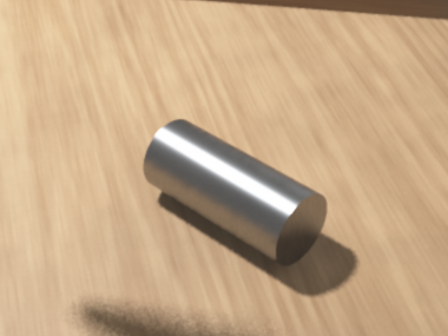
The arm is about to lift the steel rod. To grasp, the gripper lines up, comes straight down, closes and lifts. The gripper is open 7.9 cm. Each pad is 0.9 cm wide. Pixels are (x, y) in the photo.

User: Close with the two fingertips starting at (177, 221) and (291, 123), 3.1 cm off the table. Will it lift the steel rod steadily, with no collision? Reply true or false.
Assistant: false
